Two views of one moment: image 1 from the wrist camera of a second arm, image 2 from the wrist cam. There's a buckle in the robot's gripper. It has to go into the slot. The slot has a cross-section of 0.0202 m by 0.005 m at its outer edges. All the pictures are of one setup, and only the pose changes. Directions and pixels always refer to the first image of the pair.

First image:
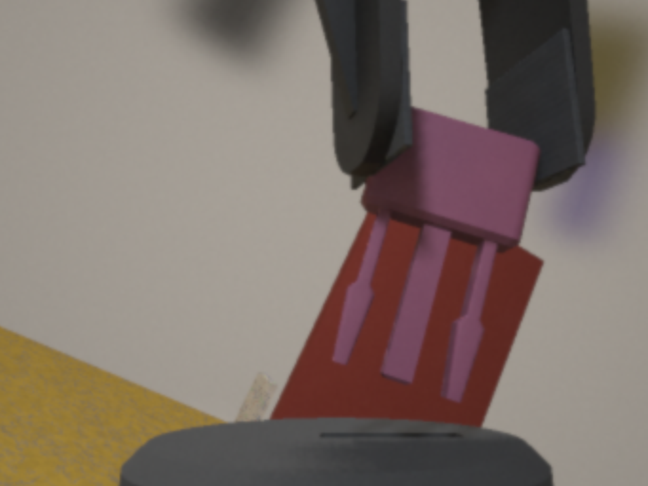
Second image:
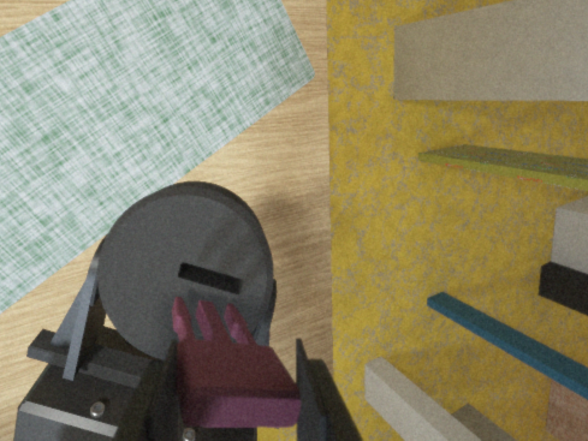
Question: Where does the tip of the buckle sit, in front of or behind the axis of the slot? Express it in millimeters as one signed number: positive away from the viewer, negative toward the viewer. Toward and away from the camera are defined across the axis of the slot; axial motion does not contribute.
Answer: -5.9
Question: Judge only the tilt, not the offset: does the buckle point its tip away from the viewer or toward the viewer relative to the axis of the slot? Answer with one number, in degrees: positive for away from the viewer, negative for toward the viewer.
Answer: -2
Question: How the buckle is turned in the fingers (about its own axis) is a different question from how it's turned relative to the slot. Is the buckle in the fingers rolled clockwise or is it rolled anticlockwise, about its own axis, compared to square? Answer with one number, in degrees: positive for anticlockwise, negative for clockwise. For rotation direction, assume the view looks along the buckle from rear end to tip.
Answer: -16
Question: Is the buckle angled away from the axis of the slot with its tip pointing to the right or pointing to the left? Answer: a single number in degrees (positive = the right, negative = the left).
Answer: -17
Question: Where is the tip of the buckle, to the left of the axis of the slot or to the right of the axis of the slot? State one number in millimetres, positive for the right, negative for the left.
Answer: 0.7
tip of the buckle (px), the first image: (394, 381)
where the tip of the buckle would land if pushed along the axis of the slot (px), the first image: (396, 441)
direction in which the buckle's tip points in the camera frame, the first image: [-0.30, 0.91, -0.28]

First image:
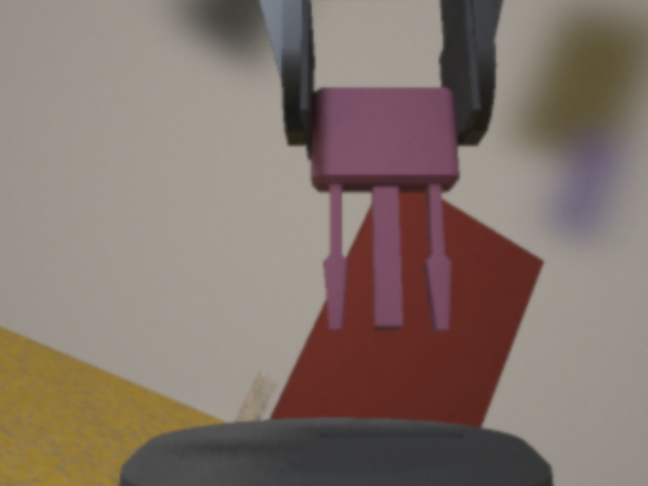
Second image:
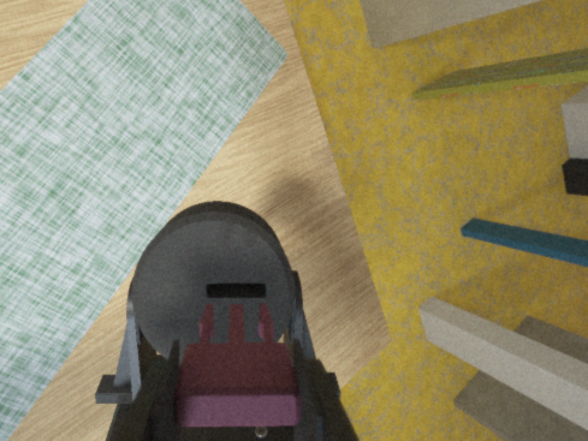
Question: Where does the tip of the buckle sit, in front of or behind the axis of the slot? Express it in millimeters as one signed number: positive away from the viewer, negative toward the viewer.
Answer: 0.0
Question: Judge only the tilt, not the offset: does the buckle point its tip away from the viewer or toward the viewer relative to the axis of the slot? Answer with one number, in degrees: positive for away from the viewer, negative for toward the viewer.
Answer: 0
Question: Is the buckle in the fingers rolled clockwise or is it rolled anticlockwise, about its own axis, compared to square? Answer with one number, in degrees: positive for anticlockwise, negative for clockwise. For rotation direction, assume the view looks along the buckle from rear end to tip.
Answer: 0
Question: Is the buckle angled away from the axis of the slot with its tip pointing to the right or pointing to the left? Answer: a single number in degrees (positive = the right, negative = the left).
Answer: 0
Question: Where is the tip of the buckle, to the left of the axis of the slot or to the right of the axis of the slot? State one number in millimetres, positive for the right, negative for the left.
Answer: 0.0
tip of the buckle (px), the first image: (388, 330)
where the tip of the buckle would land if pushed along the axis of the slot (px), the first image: (390, 435)
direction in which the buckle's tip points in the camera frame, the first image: [0.00, 0.96, -0.29]
